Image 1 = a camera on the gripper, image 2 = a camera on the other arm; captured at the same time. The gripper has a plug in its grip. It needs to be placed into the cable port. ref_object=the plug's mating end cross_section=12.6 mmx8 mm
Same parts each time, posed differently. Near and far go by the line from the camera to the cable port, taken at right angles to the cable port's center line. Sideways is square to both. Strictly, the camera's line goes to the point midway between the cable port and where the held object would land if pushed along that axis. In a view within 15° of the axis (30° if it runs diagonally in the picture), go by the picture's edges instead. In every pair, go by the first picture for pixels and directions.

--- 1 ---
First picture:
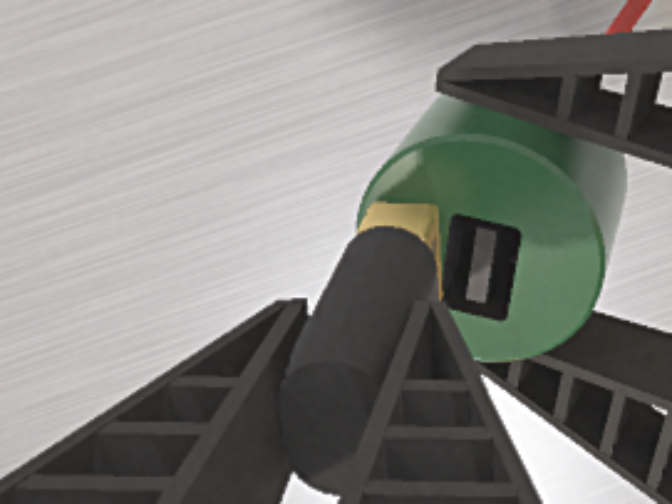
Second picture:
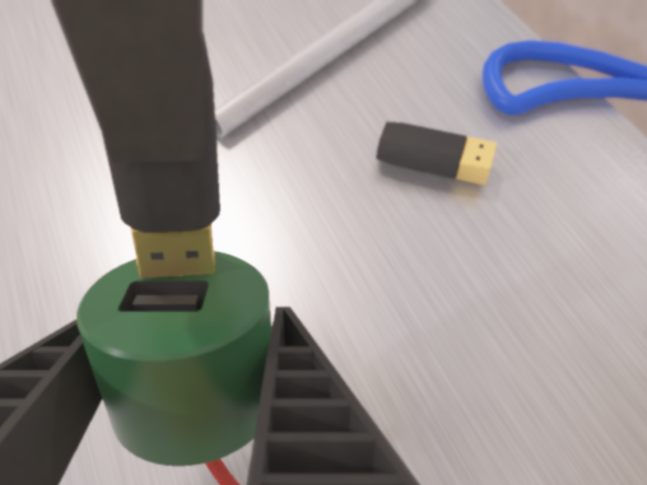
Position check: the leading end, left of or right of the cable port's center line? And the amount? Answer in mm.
Left, 8.5 mm
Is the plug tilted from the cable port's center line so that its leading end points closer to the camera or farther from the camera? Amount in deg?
Farther, 6°
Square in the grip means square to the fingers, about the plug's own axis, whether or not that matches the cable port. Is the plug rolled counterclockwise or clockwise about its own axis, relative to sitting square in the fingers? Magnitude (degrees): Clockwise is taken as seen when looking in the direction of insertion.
Clockwise, 1°

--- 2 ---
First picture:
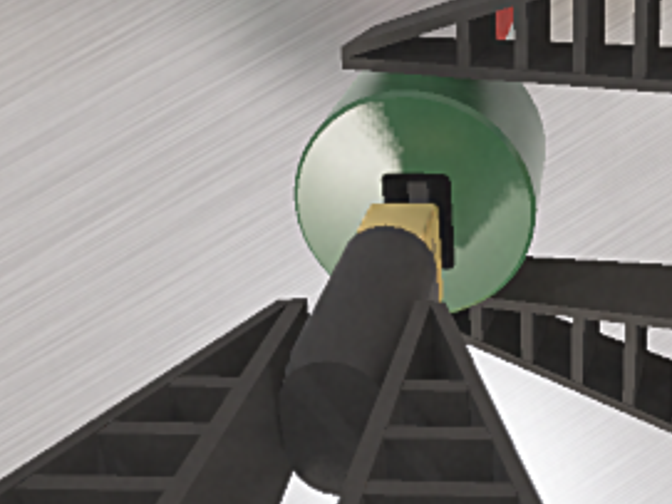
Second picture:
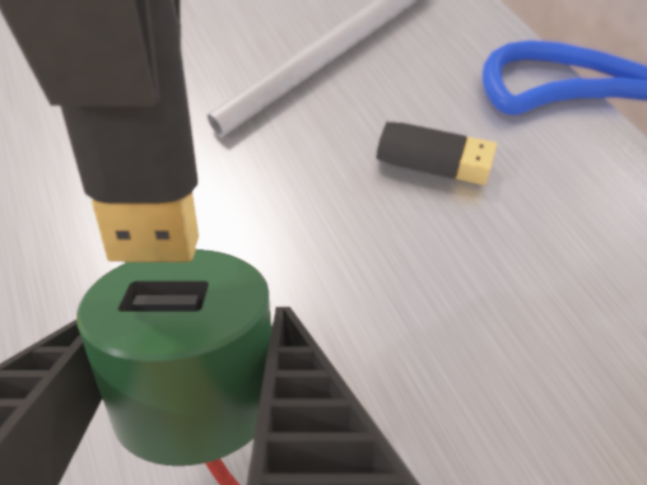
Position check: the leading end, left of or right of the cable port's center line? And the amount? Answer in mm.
0.0 mm
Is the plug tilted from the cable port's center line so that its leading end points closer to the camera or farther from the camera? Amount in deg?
0°
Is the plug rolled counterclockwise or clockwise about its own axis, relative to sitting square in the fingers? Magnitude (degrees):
0°
